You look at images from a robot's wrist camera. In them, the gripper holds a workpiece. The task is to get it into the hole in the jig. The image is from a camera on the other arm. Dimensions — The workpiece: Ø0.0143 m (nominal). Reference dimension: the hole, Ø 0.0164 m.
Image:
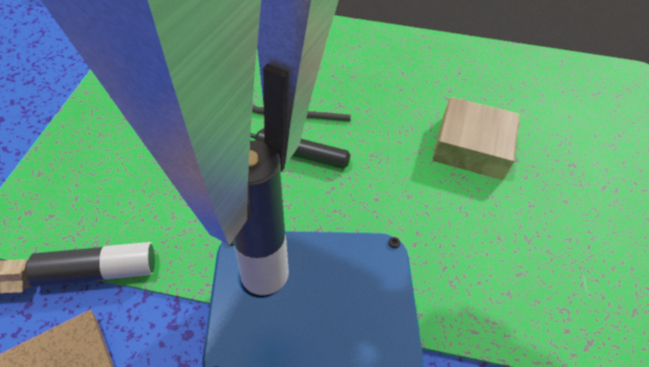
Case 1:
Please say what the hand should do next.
Swing the workpiece's rear end 4° nearer to the camera, pivoting on its lower end. Shift the workpiece 1.2 mm to the left and 16.5 mm further from the camera. Then slide it straight in.
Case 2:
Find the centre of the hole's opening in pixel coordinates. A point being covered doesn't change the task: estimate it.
[261, 276]
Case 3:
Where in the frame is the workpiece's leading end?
[264, 273]
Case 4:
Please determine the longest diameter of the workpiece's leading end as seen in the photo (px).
48
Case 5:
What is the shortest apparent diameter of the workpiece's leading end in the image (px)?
41
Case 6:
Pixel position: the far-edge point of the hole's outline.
[259, 257]
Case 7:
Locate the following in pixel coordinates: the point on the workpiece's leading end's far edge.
[262, 253]
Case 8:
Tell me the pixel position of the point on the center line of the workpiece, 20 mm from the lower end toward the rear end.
[259, 235]
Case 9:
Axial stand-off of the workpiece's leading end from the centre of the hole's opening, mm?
34.4 mm
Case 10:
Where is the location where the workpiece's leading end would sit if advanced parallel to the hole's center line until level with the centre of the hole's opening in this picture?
[268, 318]
